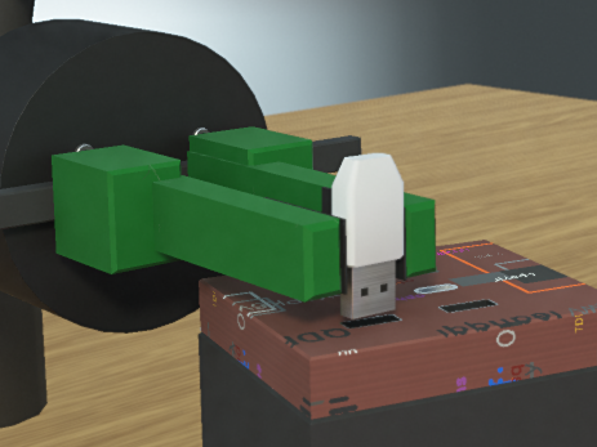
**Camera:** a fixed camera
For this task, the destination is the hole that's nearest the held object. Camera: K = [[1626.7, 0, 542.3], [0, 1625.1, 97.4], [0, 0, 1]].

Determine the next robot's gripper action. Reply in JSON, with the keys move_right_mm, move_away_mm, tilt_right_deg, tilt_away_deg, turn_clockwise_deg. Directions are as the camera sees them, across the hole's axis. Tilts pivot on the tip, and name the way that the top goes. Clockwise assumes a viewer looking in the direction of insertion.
{"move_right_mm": 0.5, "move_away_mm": 5.3, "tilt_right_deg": -1, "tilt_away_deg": 0, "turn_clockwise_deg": 14}
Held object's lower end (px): [368, 313]
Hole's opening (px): [370, 321]
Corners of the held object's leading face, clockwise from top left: [340, 315], [383, 306], [396, 310], [352, 320]
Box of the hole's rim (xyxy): [340, 314, 401, 328]
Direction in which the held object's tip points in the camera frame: [-0.01, 0.99, 0.14]
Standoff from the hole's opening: 3.5 mm
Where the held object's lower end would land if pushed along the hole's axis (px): [368, 328]
